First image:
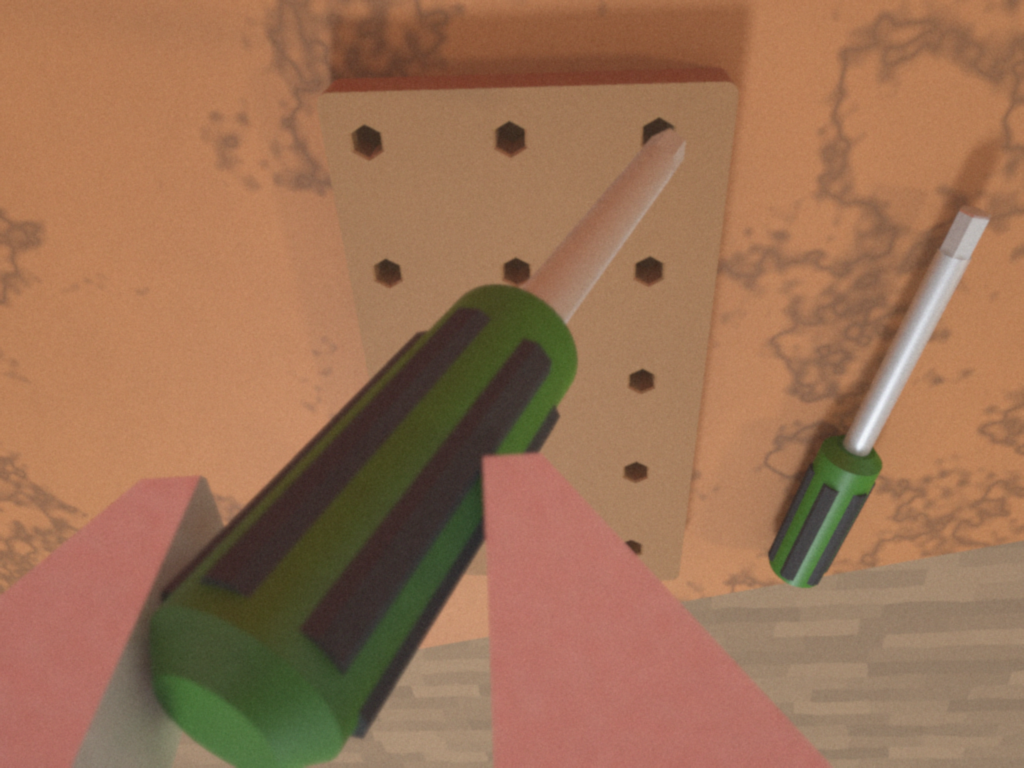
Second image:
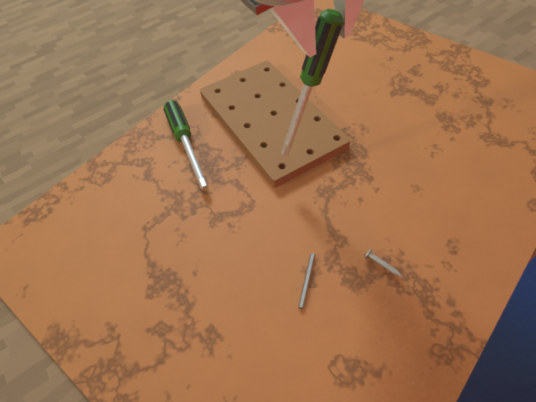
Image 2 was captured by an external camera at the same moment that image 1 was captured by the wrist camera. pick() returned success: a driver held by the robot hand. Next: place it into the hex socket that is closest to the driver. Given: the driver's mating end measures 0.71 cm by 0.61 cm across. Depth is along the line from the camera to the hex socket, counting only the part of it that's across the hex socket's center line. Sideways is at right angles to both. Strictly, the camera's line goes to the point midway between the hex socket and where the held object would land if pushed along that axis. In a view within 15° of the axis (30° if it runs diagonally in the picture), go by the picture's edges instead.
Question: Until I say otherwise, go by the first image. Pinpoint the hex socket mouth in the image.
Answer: (658, 135)
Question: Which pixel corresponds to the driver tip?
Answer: (668, 146)
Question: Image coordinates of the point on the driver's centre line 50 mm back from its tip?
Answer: (575, 266)
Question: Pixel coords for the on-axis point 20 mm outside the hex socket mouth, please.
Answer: (666, 170)
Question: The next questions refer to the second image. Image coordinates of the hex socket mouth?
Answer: (282, 166)
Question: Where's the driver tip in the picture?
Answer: (284, 153)
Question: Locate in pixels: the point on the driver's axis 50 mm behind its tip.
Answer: (301, 104)
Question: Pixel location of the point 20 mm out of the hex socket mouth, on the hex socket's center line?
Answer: (281, 151)
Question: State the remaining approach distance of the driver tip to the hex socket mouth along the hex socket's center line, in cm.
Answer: 2.08 cm
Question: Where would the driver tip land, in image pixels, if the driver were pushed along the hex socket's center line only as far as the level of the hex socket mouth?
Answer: (285, 169)
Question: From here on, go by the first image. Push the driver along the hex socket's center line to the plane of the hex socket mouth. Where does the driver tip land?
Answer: (659, 112)
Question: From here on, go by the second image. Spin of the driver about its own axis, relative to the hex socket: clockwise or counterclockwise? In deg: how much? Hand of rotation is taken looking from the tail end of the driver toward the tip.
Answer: Clockwise, 1 degree
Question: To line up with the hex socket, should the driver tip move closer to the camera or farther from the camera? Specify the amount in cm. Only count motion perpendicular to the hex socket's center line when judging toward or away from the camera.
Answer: Farther, 0.40 cm
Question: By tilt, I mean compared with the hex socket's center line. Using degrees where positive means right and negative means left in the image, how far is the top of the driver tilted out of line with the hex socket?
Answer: 17°
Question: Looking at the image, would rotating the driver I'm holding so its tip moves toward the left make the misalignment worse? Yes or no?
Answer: Yes
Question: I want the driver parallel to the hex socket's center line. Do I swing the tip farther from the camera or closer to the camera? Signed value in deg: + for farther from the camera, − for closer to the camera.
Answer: 10
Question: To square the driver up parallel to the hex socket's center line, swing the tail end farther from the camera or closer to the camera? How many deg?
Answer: Closer, 10 degrees
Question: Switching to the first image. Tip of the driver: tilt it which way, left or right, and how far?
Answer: 18° to the left
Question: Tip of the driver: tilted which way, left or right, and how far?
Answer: 18° to the right
